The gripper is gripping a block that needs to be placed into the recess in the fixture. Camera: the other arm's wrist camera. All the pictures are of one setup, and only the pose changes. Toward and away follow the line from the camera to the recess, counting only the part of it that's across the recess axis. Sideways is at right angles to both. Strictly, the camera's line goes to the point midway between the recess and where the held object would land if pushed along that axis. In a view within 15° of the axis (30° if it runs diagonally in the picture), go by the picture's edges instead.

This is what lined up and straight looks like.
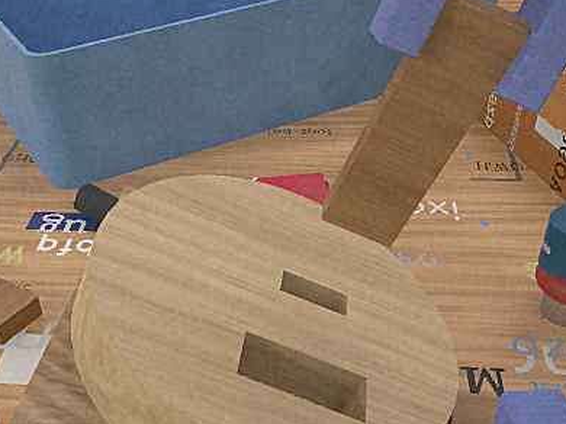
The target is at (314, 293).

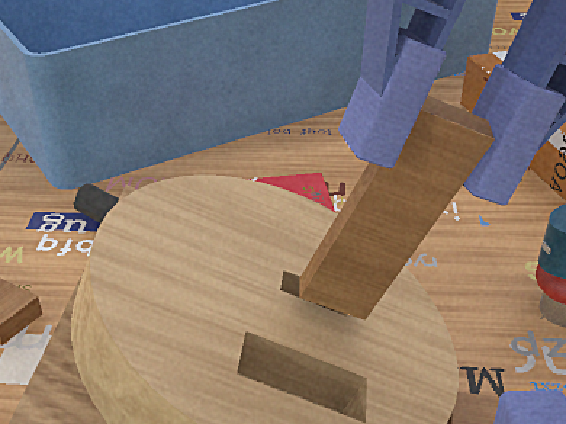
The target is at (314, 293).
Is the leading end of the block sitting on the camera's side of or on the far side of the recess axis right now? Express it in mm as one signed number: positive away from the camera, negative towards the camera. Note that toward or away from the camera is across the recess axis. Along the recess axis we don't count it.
-4.3
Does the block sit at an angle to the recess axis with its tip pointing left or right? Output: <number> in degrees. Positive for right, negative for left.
-1
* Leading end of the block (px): (332, 299)
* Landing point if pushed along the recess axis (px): (325, 310)

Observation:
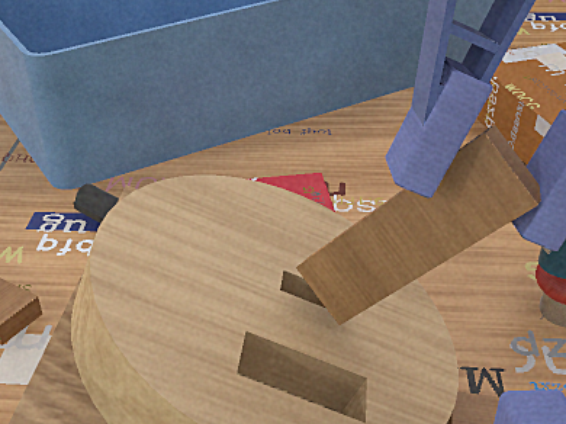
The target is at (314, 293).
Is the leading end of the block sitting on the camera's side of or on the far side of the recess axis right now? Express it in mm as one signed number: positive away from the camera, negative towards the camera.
-5.3
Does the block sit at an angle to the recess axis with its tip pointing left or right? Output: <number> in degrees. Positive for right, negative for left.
-21
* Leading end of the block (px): (323, 290)
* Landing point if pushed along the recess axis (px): (314, 306)

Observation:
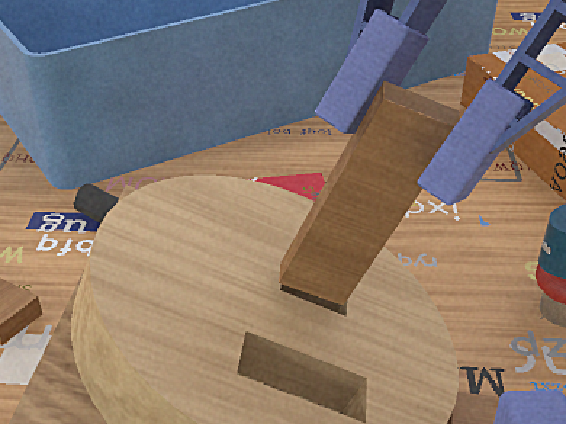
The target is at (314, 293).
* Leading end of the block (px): (311, 284)
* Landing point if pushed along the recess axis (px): (307, 290)

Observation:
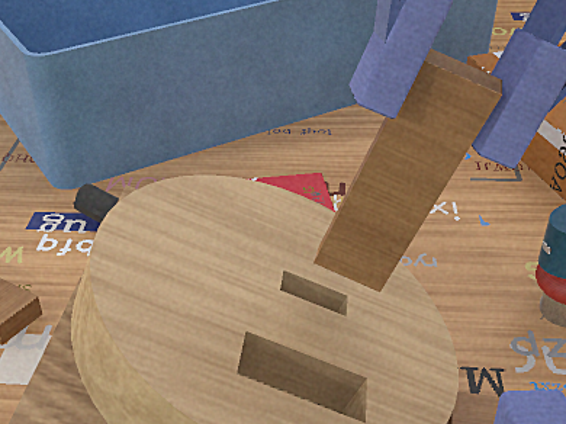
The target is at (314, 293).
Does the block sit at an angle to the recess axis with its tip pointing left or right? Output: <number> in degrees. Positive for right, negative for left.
2
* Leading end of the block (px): (348, 269)
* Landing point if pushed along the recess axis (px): (329, 300)

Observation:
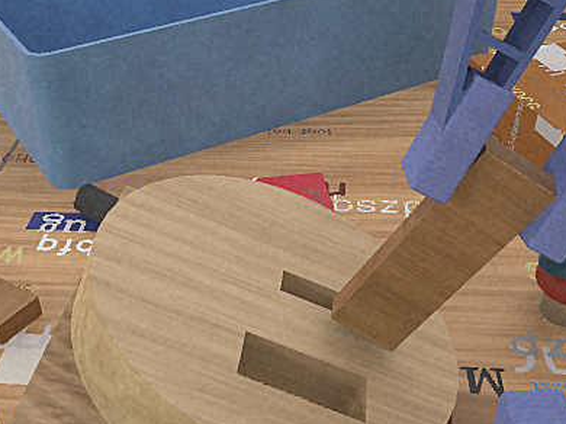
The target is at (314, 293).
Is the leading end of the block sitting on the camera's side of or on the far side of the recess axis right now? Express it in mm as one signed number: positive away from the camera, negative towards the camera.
-5.8
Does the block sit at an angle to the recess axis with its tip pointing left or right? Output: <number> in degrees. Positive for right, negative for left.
-8
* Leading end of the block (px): (362, 325)
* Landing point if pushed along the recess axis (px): (356, 334)

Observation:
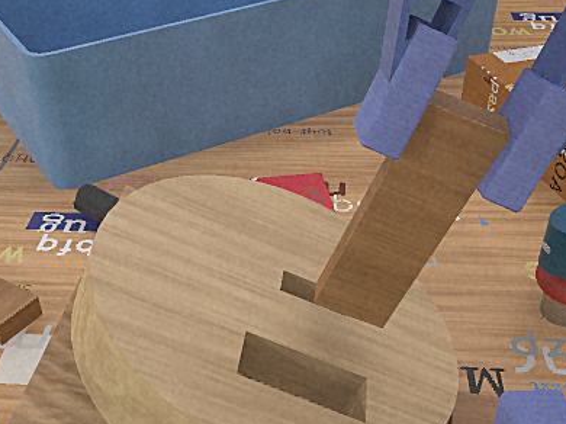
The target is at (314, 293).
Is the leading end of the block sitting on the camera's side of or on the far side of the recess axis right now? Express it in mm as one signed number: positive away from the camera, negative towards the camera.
-8.7
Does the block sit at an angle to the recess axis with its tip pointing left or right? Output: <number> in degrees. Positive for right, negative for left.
2
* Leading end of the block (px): (348, 306)
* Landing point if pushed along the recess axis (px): (334, 327)

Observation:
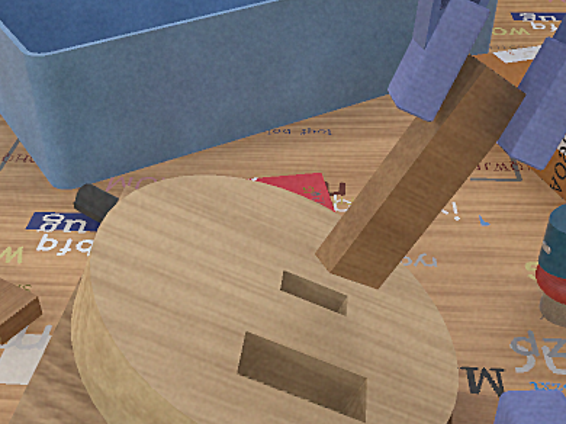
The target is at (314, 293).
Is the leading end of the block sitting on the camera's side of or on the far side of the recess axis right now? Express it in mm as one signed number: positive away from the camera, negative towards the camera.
-2.6
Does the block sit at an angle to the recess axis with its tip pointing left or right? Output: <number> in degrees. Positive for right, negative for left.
-5
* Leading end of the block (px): (346, 272)
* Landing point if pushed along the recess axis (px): (325, 305)
